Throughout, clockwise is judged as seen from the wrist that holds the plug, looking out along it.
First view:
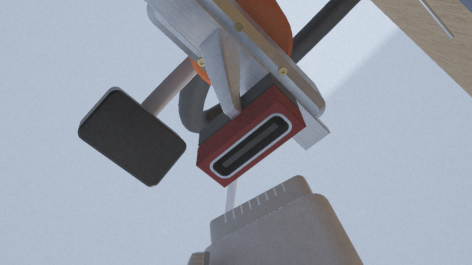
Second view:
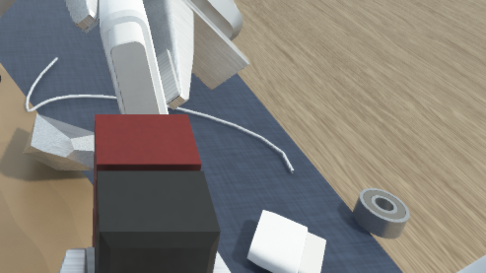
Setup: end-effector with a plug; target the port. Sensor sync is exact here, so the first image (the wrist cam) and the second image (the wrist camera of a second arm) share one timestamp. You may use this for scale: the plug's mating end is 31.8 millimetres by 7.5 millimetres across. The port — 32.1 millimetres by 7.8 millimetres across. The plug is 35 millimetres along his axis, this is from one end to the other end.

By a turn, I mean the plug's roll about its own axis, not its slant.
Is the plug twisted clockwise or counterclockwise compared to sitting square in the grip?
Counterclockwise
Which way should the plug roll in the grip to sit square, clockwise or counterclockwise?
Clockwise
